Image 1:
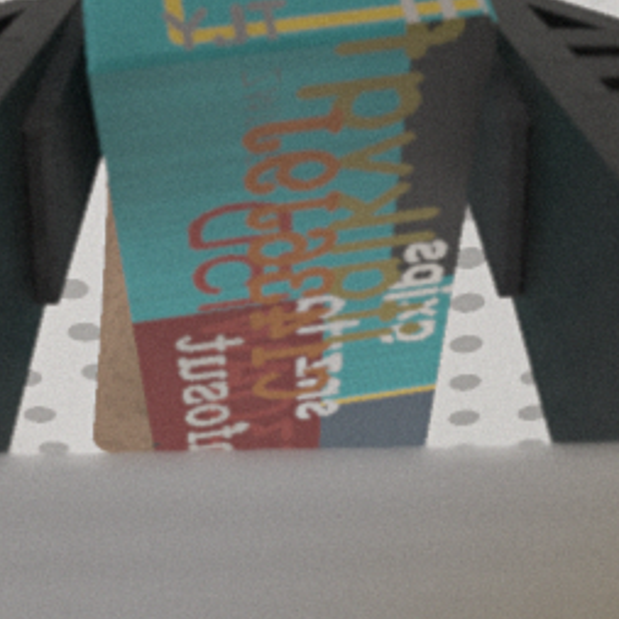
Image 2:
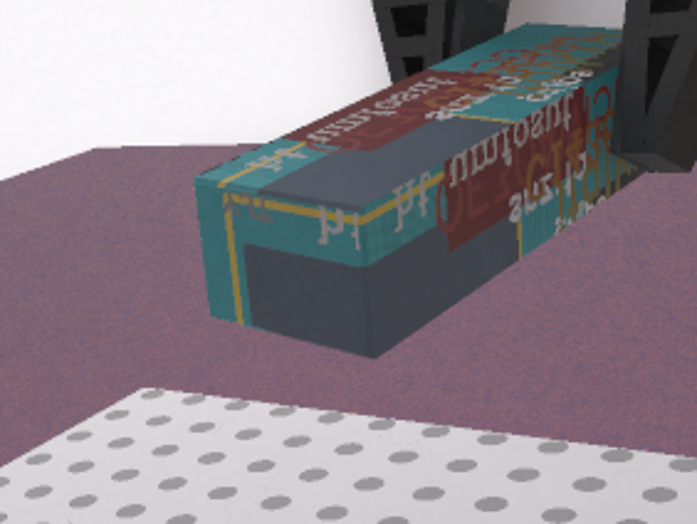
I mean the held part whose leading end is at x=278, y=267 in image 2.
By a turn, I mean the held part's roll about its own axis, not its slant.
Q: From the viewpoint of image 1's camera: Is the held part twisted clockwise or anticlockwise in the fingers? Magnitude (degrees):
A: anticlockwise, 8°

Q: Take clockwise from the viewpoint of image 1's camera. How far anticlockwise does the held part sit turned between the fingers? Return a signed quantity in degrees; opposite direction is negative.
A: 8

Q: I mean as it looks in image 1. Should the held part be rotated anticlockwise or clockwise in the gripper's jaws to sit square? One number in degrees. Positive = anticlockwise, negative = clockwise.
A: -8

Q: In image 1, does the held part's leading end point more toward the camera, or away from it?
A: away

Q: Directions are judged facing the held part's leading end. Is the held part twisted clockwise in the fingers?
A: yes
